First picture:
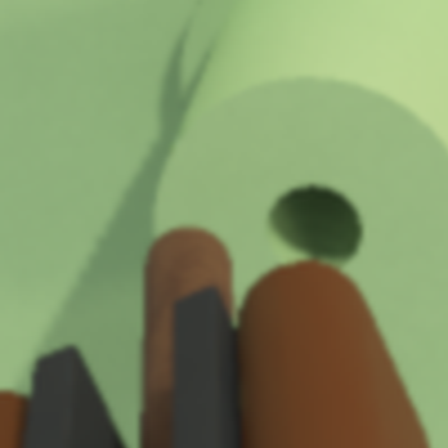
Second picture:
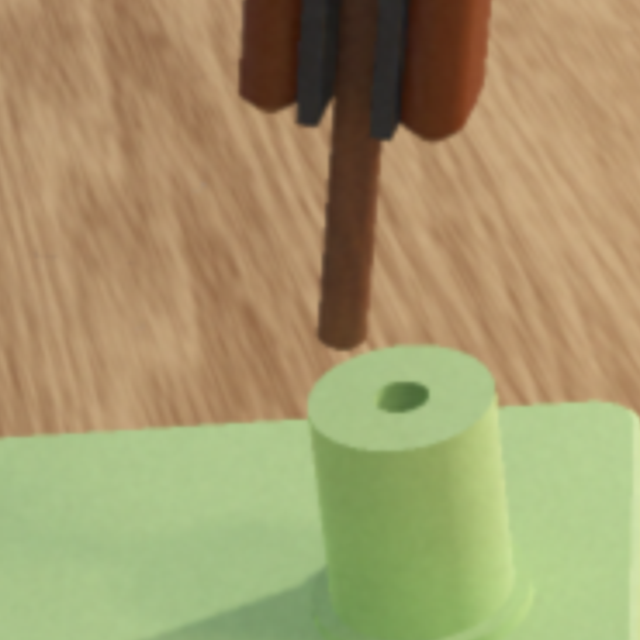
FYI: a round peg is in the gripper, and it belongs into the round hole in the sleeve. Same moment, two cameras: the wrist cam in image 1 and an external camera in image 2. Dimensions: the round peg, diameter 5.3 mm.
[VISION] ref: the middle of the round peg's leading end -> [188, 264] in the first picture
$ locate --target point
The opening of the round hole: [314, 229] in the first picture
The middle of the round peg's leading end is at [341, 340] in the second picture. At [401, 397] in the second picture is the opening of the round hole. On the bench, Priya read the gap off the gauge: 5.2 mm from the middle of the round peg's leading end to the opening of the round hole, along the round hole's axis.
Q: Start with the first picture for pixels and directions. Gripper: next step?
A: Swing the round peg's back end 7° left and 6° away from the camera, pivoting on its tip. Move the round peg 7 mm right and 2 mm towards the camera. Then guide it straight in.
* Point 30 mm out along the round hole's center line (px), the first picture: [253, 446]
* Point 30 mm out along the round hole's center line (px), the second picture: [374, 156]
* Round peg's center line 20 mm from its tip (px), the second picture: [353, 183]
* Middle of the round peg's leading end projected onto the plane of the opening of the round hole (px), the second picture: [346, 381]
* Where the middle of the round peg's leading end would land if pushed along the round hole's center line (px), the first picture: [200, 230]
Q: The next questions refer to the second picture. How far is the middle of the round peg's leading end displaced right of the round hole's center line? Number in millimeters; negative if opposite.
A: -5
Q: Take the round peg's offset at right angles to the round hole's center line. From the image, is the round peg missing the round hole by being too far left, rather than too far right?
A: Yes
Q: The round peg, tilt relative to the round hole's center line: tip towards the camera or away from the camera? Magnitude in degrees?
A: 3° away
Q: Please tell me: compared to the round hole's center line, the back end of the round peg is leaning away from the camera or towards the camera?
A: Towards
